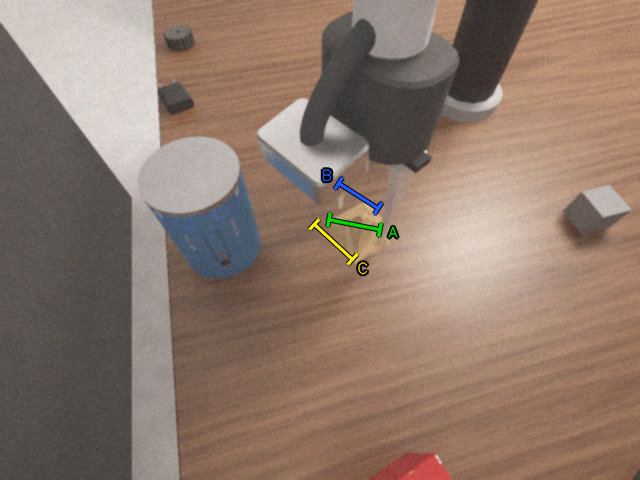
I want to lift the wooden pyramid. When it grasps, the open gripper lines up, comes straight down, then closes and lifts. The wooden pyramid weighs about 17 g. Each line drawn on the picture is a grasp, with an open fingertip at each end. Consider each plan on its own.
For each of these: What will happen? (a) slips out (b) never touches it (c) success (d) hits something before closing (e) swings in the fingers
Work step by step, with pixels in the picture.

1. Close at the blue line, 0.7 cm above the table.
Open fingertips: (338, 183) and (378, 208)
Way in: clear.
Between the pads: nothing. They close 0.1 cm short of it.
Answer: b

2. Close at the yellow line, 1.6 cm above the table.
Open fingertips: (314, 224) and (352, 259)
Way in: clear.
Between the pads: nothing. They close 2.3 cm to the side of it.
Answer: b
